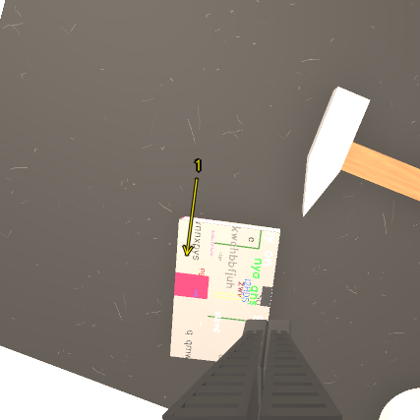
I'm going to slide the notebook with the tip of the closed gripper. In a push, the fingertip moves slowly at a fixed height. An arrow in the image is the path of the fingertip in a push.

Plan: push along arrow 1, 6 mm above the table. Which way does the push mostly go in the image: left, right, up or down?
down

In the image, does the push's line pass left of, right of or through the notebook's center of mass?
Left of it

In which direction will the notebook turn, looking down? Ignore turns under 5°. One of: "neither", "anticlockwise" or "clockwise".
anticlockwise
